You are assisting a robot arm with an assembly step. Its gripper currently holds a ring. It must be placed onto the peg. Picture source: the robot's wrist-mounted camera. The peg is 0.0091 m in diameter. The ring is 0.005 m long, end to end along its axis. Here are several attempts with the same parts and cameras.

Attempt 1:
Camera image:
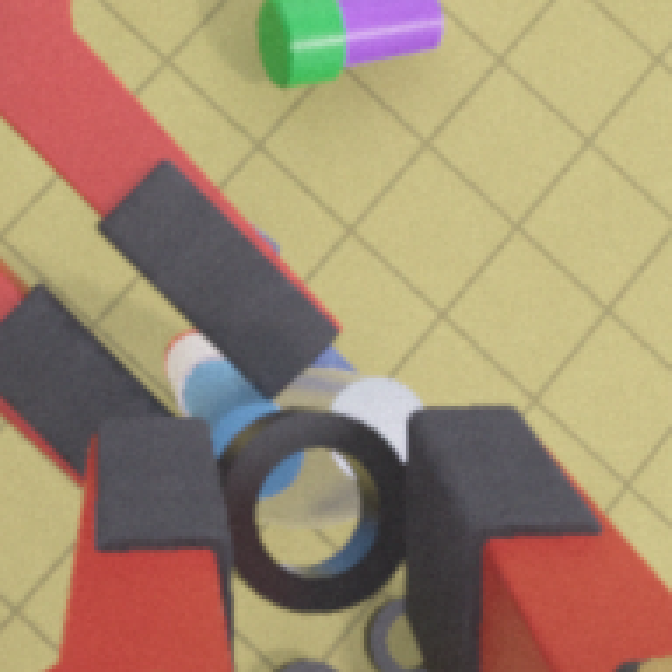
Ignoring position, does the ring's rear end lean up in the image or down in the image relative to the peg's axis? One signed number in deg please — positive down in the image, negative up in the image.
-1
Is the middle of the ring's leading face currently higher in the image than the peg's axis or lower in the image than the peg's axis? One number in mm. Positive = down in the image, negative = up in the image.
4
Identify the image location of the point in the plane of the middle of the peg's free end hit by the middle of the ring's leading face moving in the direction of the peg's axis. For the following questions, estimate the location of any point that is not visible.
(293, 493)
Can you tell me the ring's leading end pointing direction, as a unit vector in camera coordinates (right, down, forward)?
[-0.16, 0.00, 0.99]
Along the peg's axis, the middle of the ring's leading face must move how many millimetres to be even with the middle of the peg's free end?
Can't tell exactly from nearly end-on: about 0 to 13 mm. A side view would help.

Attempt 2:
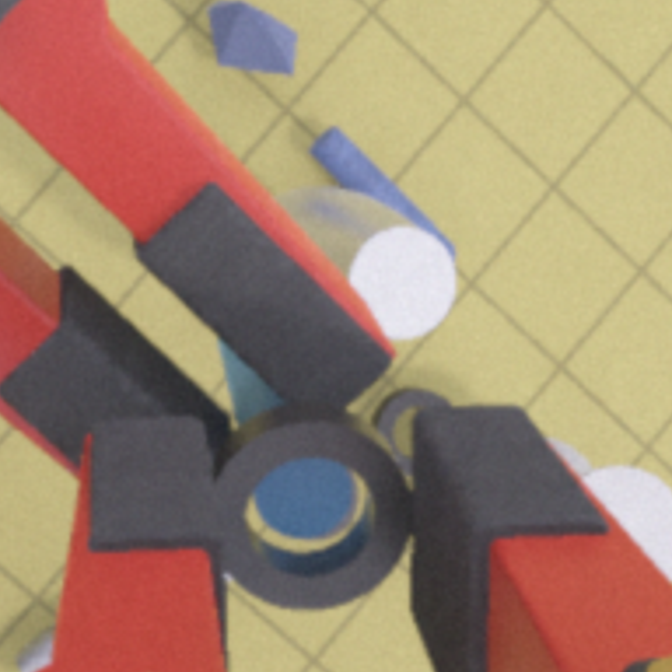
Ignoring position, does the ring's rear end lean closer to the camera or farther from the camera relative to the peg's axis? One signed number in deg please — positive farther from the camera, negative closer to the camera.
0
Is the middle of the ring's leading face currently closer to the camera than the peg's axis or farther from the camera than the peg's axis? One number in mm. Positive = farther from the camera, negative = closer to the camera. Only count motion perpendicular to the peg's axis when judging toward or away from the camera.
0
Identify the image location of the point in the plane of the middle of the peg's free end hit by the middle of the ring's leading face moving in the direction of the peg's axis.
(303, 493)
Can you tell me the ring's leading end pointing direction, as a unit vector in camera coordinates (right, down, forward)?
[0.02, -0.26, 0.97]
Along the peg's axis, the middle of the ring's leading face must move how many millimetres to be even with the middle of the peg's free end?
0 mm

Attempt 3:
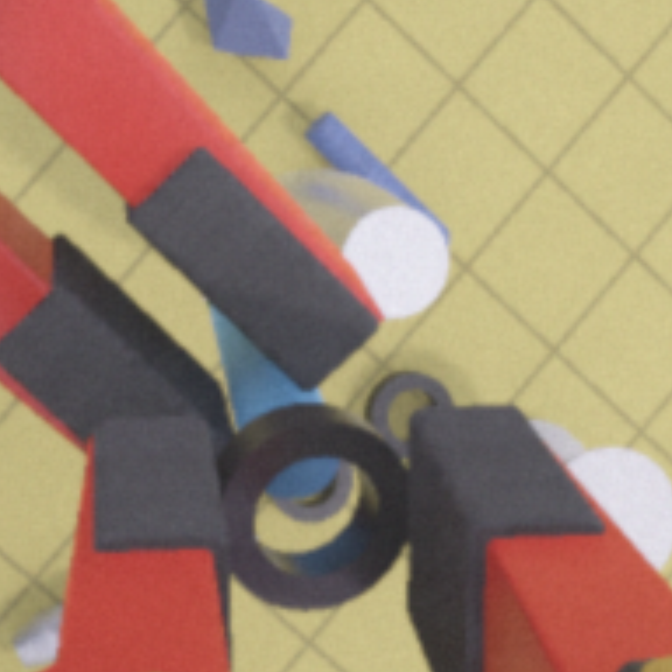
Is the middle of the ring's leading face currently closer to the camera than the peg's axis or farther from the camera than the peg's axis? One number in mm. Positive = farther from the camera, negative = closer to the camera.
3
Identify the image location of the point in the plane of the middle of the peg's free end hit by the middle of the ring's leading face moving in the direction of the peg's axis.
(295, 481)
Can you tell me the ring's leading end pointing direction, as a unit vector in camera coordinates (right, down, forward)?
[-0.17, -0.25, 0.95]
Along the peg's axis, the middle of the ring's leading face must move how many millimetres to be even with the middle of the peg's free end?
3 mm

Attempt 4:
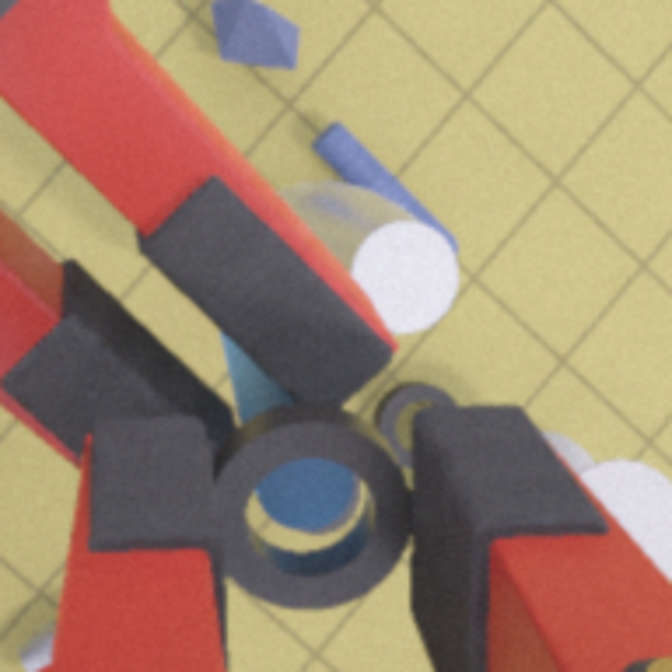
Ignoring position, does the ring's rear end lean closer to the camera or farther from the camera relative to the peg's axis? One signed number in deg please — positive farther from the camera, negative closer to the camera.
0
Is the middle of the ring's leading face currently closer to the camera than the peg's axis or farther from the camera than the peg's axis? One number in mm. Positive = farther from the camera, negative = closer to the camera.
0
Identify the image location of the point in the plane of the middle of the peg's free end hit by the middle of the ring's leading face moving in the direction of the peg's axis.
(302, 489)
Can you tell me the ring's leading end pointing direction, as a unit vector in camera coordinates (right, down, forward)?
[0.02, -0.26, 0.97]
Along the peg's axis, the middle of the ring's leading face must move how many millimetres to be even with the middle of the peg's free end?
1 mm

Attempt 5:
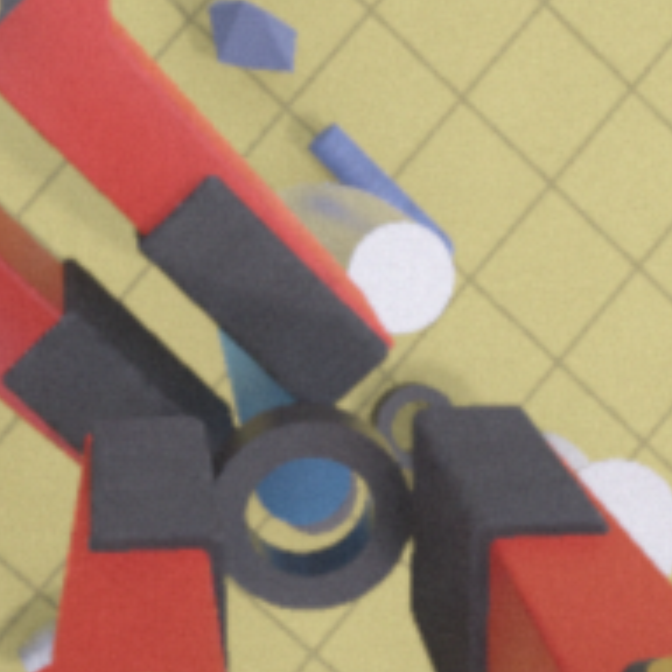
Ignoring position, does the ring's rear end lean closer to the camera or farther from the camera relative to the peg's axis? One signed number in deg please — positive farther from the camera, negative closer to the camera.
0
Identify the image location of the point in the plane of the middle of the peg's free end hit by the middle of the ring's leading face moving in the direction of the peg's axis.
(299, 480)
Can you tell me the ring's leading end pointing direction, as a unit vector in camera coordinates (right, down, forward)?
[0.02, -0.26, 0.97]
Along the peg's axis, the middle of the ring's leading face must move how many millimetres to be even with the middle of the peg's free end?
3 mm

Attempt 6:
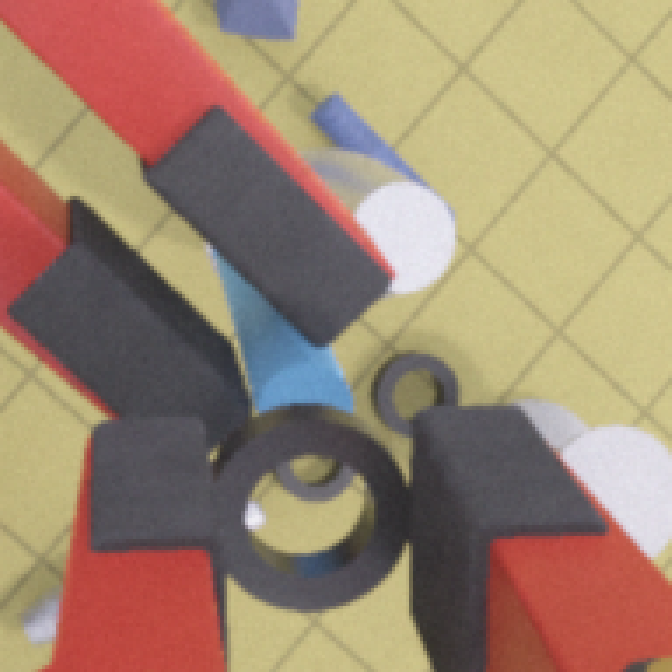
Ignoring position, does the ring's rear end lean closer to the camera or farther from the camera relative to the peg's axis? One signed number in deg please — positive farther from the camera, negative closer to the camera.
-2
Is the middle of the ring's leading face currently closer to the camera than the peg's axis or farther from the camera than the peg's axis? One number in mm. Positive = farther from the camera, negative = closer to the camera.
6
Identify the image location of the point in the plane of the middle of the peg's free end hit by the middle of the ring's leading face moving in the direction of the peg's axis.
(294, 470)
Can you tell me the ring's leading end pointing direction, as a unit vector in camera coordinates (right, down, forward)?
[0.00, -0.22, 0.97]
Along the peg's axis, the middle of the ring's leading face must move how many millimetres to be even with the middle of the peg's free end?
6 mm
